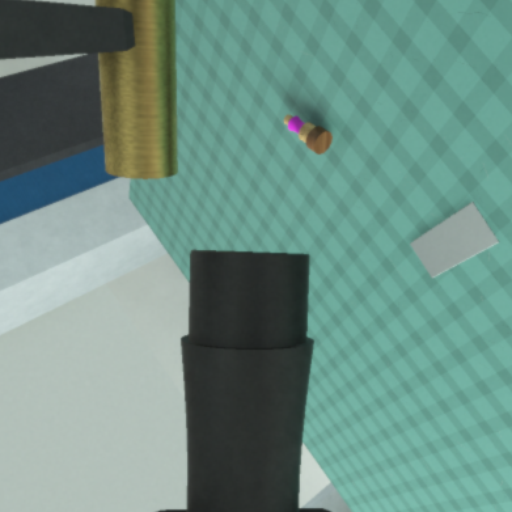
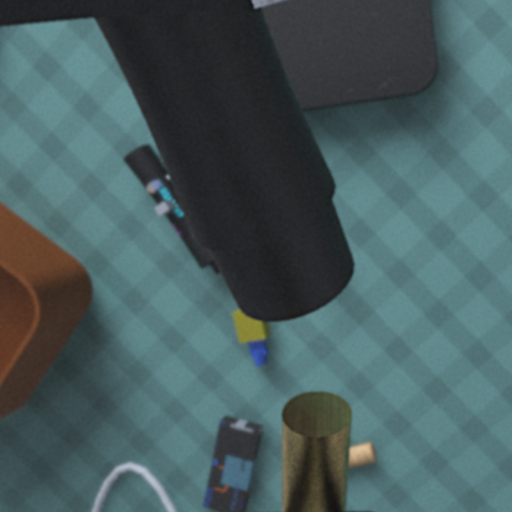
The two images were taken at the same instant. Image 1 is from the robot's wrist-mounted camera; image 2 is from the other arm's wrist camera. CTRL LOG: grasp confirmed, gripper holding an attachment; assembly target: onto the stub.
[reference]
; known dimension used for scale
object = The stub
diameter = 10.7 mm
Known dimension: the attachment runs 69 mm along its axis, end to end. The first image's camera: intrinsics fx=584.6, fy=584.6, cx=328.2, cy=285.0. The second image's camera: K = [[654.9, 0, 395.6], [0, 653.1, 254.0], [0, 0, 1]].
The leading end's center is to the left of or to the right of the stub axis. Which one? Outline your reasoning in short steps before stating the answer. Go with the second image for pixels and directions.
Leading end at (296, 280), stub at (317, 413)
Gap along the axis ≈ 13.8 mm
Pushed straight on, it lands at (295, 349)
Its miss has a component of 23.3 px left
Scale that way ≈ 6.14 px/mm
Offset = 23.3 / 6.14 = 3.8 mm
So: left
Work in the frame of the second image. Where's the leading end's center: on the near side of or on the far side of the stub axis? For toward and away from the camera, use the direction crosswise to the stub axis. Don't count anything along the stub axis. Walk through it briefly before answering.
The second image: leading end at (296, 280), stub at (317, 413)
The first image: leading end at (250, 251), stub at (142, 170)
Let g be the gap along the axis, d the offset away from the second image's camera, and s the offset to the right in the second image
s ≈ -3.8 mm
In the second image it looks 21.4 mm out along the axis: 0.77 g + 0.64 d + 0.02 s = 21.4
In the first image it looks 17.4 mm across the axis (right is positive): 0.98 d - 0.21 s = 17.4
Solving: g = 13.8 mm, d = 16.9 mm
So: far side
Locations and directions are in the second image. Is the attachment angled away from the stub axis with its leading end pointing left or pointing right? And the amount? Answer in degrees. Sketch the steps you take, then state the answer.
Leading end at (296, 280)
30 mm back along its center line: (226, 117)
If it were straight, that would be at (298, 101)
The difference has a component of 70.4 px left
At about 7.12 px/mm, that's 70.4 / 7.12 = 9.9 mm
Its back end leans asin(9.9 / 30) = 19° that way, so its leading end points right
So: 19 deg right
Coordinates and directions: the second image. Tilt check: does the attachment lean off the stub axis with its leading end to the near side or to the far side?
far side
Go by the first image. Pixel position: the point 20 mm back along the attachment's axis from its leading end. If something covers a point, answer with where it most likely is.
(247, 366)
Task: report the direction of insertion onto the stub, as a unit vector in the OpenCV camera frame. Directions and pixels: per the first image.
[0.09, -0.91, -0.40]
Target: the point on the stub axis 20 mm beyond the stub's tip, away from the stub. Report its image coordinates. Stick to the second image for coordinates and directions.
(320, 300)
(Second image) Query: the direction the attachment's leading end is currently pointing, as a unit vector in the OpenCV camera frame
[0.24, 0.79, 0.57]
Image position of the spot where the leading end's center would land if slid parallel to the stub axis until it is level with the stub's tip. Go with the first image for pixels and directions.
(253, 173)
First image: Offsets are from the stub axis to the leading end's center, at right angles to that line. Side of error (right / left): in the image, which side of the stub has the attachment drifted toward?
Right
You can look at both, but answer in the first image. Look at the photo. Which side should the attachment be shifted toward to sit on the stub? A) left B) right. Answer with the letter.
A
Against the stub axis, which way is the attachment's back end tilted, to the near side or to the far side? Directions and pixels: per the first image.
near side
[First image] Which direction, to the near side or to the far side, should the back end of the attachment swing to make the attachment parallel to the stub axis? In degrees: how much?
21 deg to the far side
